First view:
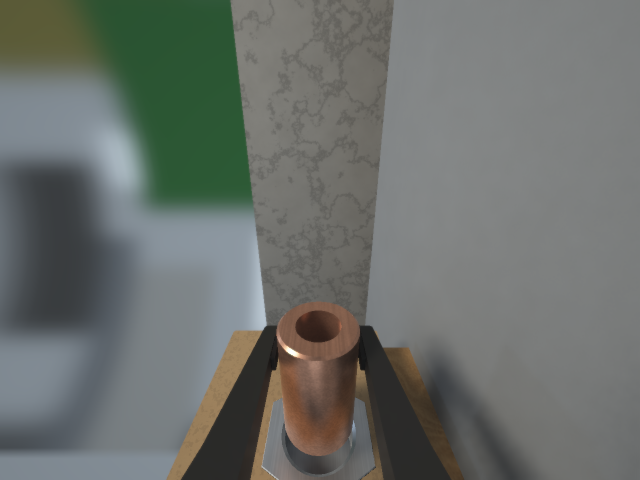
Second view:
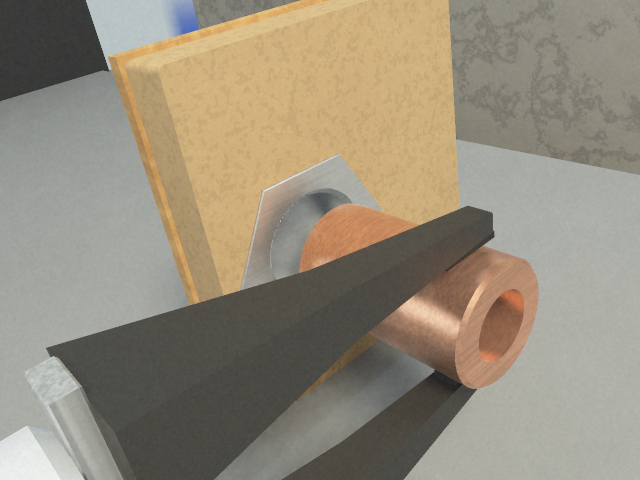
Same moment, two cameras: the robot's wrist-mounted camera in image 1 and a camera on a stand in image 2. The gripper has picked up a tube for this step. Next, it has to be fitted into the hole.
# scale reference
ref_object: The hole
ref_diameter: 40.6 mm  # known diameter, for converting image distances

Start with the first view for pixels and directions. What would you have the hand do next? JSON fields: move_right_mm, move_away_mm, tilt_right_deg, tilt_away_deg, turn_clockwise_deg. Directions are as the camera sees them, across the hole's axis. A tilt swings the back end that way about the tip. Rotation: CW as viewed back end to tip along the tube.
{"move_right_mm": 0.0, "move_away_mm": -0.1, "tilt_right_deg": 0, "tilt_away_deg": 0, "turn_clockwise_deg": 0}
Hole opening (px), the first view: [318, 430]
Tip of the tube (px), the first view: [318, 415]
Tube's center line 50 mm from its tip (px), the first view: [318, 351]
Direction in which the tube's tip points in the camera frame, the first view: [0.00, 0.92, 0.39]
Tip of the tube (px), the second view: [342, 256]
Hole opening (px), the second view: [317, 246]
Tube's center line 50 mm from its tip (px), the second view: [454, 305]
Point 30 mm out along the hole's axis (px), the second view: [374, 271]
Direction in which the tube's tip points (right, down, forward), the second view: [-0.65, -0.27, 0.71]
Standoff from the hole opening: 13.4 mm
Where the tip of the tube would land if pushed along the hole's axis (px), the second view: [317, 246]
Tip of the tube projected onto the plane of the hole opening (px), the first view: [318, 430]

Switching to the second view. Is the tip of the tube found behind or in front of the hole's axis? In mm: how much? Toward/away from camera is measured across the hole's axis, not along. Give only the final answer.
Behind, 0.1 mm
